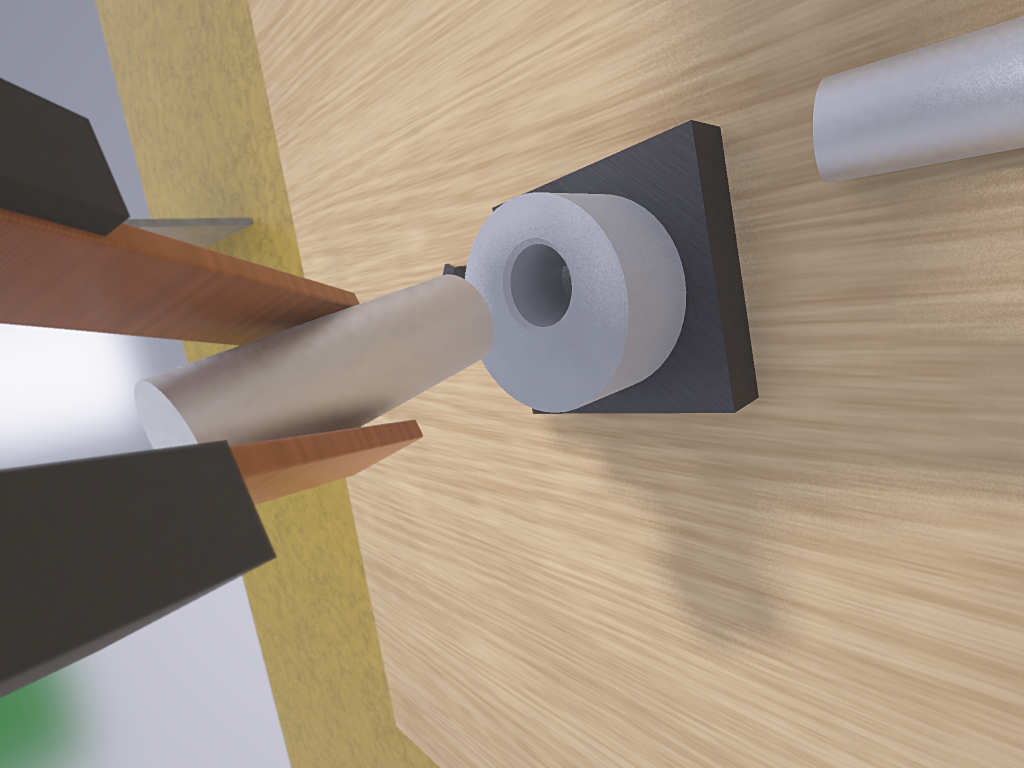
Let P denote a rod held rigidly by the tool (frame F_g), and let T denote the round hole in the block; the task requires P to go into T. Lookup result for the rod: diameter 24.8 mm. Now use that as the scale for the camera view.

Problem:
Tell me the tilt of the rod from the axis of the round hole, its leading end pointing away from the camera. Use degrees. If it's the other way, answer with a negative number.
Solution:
6
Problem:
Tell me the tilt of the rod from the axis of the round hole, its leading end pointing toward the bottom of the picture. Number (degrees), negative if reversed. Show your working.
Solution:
Leading end at [457, 320]
50 mm back along its center line: [292, 394]
If it were straight, that would be at [267, 356]
The difference has a component of 41.0 px toward the bottom of the picture
At about 4.96 px/mm, that's 41.0 / 4.96 = 8.3 mm
Its tail end leans asin(8.3 / 50) = 10° that way, so its leading end points toward the top of the picture
So: -10
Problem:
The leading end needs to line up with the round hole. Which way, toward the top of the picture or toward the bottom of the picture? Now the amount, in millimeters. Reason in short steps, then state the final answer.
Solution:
Leading end at [457, 320], round hole at [535, 286]
Gap along the axis ≈ 31.8 mm
Pushed straight in, it lands at [536, 305]
Its miss has a component of 18.2 px toward the bottom of the picture
Scale that way ≈ 3.29 px/mm
Offset = 18.2 / 3.29 = 5.5 mm
So: 5.5 mm up
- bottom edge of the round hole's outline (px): [542, 327]
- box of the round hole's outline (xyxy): [506, 244, 567, 327]
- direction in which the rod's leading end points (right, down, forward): [0.59, -0.38, 0.71]
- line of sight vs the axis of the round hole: 43°
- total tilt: 11°
